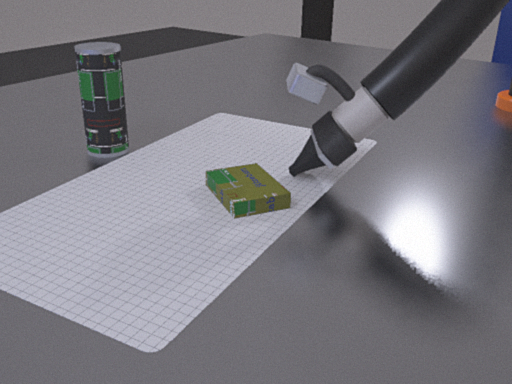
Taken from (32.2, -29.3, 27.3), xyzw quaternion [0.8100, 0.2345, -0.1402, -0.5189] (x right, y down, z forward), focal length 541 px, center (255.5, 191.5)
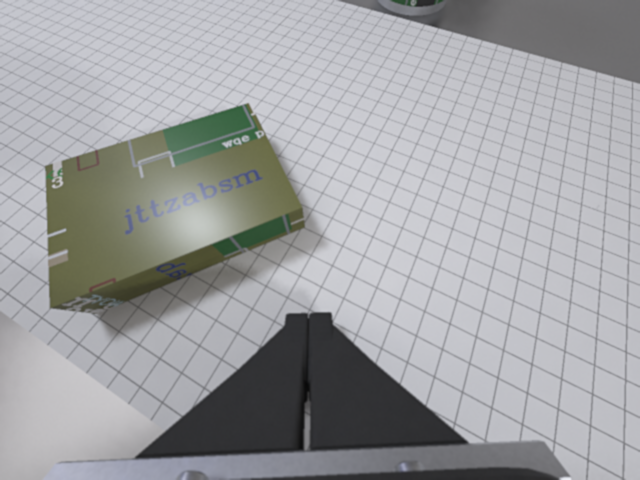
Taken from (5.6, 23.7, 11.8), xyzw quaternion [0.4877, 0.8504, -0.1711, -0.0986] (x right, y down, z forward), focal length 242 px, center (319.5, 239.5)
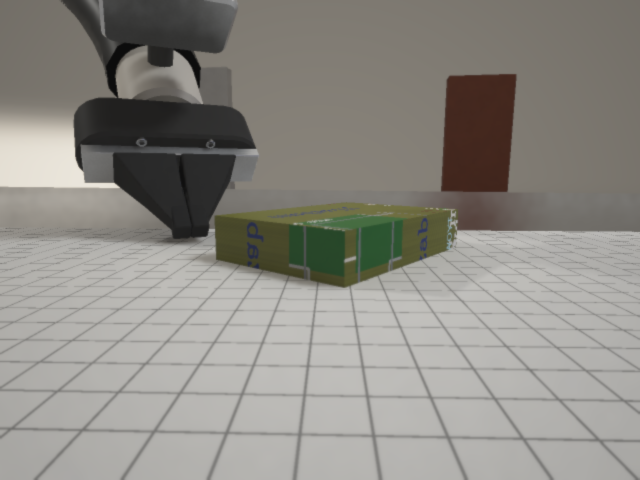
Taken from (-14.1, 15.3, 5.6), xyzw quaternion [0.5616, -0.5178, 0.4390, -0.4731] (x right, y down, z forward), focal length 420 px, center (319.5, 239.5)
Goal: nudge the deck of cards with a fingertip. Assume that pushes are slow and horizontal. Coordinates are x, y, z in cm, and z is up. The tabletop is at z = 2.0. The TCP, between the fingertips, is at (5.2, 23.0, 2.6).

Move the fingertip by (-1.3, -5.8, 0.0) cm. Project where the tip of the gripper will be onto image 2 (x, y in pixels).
(208, 222)

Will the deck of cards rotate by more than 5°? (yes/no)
no

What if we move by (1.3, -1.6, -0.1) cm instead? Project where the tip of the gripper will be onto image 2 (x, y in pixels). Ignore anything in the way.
(252, 331)

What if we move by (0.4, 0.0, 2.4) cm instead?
(296, 330)

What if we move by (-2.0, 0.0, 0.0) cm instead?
(335, 275)

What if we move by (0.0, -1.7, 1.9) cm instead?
(257, 286)

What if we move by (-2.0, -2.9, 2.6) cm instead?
(260, 208)
